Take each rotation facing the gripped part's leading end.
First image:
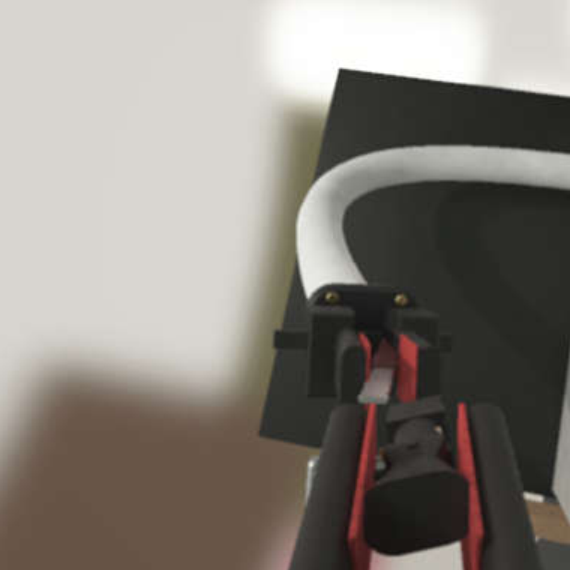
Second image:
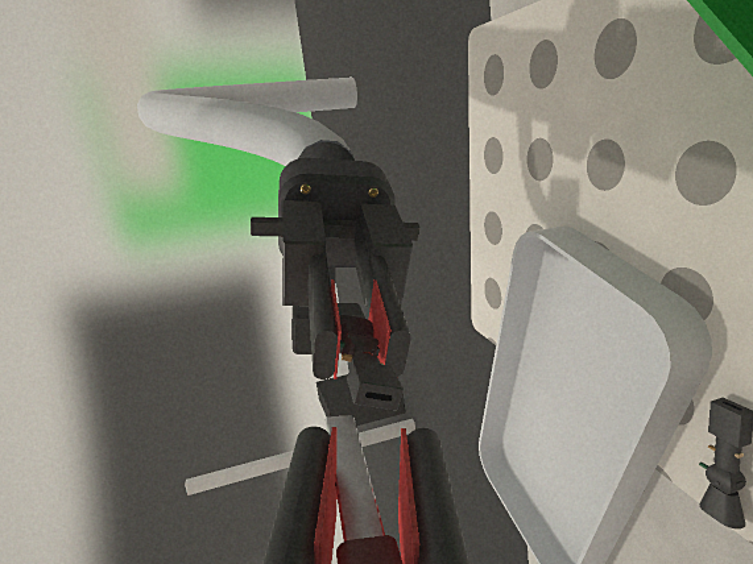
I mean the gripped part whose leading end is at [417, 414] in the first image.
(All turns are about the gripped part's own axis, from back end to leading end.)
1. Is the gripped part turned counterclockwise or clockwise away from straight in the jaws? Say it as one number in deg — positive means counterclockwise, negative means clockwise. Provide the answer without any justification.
-11.9
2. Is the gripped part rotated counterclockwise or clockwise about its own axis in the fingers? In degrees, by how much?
clockwise, 11.9 deg
